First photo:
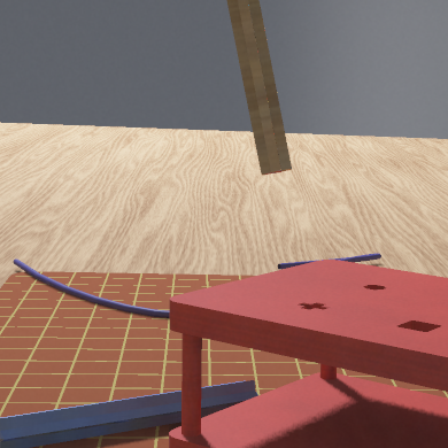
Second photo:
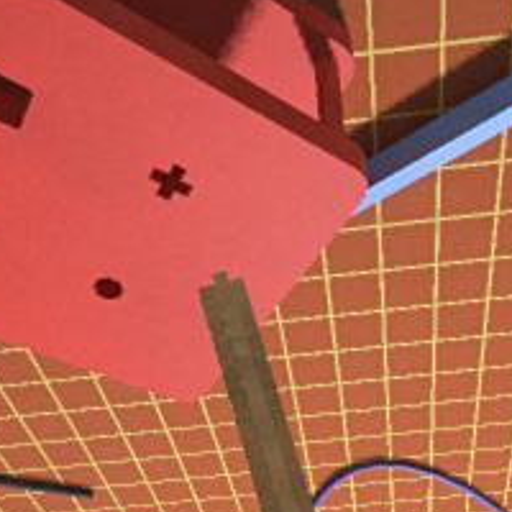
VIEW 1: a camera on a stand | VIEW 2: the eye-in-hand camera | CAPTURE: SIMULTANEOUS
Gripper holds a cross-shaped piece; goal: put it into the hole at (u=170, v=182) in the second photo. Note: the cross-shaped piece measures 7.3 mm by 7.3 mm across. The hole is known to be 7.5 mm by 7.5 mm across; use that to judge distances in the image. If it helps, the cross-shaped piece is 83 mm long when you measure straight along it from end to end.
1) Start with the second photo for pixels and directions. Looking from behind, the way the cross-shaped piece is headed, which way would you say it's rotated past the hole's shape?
Counterclockwise.

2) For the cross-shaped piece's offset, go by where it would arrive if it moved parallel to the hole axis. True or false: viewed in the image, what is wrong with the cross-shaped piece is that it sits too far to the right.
True

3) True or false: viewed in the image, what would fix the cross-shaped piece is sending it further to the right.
False

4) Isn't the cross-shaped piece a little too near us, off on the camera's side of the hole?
Yes

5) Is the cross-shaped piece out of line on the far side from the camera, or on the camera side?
On the camera side, 8.9 mm.

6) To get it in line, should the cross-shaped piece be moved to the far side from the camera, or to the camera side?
To the far side from the camera, 8.9 mm.

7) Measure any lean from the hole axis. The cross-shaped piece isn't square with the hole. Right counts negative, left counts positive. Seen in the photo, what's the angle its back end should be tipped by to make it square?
14.2°

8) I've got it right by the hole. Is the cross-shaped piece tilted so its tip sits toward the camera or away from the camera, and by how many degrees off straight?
Tip toward the camera, 6.6°

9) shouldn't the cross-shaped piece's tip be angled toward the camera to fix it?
no
